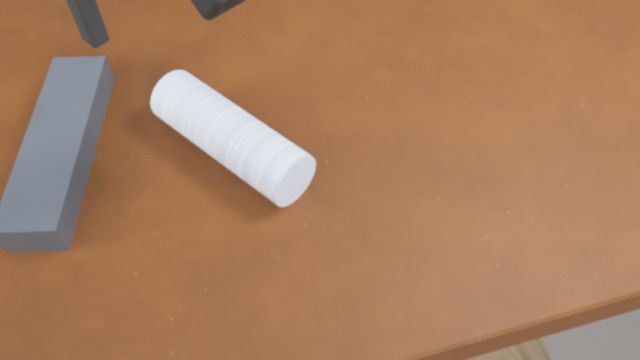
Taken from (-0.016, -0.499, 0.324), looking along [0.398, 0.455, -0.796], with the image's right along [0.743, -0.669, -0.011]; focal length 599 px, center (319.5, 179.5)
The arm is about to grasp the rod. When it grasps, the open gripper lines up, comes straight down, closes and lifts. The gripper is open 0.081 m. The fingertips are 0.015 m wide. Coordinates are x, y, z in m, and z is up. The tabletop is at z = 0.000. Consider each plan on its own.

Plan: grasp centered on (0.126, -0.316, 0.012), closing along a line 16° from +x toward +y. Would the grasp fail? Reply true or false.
false

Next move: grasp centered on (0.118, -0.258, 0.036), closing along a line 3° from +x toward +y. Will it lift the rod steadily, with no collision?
No

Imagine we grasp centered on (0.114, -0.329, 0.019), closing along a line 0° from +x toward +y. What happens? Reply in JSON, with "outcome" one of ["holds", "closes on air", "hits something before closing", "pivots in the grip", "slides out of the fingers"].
{"outcome": "closes on air"}

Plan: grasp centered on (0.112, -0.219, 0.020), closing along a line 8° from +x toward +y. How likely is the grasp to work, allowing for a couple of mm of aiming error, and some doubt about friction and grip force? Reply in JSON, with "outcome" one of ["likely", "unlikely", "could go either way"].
{"outcome": "likely"}

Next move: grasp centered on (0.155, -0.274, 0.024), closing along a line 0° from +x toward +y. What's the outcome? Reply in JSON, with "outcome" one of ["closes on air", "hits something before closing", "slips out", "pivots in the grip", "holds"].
{"outcome": "hits something before closing"}

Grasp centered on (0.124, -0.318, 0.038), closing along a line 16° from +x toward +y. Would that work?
No.
